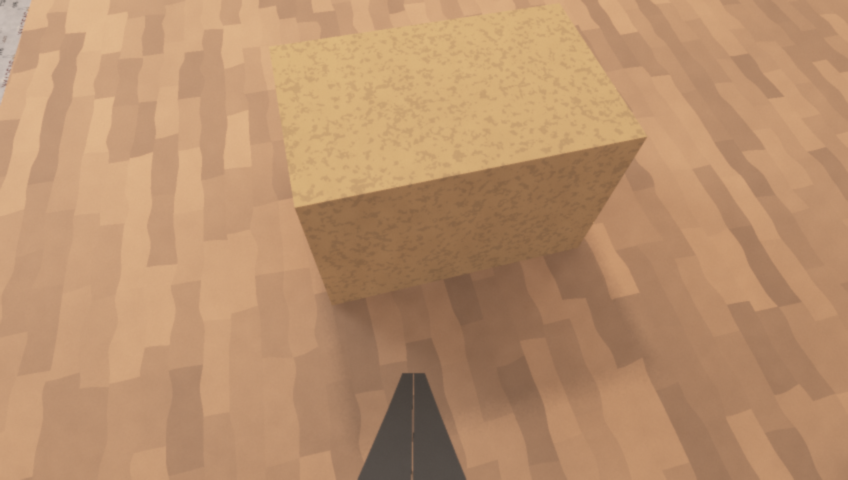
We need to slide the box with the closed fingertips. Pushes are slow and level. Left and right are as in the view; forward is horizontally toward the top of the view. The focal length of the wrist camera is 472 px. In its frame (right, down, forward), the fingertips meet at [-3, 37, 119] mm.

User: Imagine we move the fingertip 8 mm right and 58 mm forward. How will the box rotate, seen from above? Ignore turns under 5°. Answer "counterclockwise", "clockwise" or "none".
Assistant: none
